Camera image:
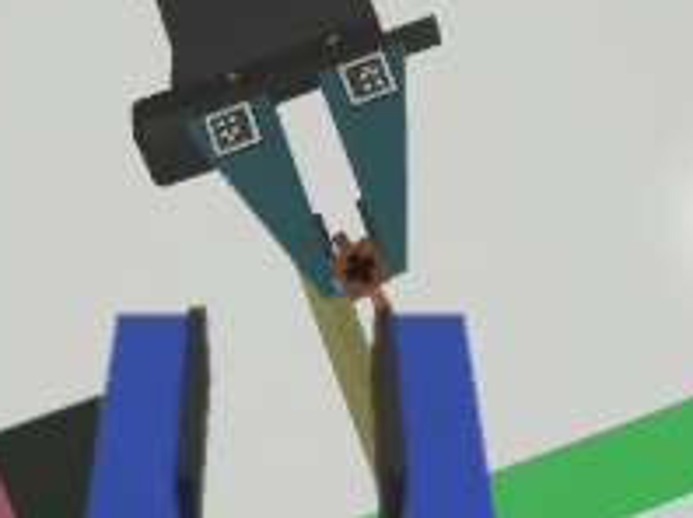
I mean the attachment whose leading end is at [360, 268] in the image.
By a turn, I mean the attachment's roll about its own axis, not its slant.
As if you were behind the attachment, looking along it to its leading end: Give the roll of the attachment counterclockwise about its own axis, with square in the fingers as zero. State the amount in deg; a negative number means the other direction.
-13
